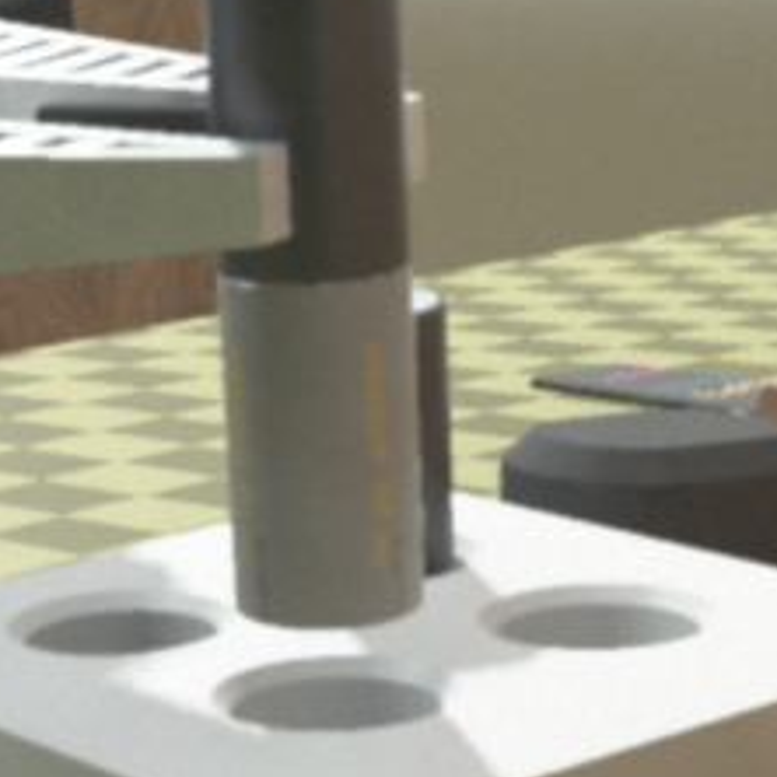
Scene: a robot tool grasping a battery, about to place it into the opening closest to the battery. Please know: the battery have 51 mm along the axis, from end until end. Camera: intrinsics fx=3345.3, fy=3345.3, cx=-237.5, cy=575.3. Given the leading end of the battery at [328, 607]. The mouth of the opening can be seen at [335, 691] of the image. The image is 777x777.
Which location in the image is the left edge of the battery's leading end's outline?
[234, 611]

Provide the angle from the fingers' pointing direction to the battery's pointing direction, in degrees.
90 deg

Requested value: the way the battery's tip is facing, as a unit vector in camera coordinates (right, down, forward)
[0.09, 0.96, 0.26]

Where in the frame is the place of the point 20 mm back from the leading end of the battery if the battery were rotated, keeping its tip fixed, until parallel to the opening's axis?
[317, 350]

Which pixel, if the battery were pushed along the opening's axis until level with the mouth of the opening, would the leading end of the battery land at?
[332, 693]

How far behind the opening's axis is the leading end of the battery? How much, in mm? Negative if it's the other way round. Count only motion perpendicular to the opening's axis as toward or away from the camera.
-0.3
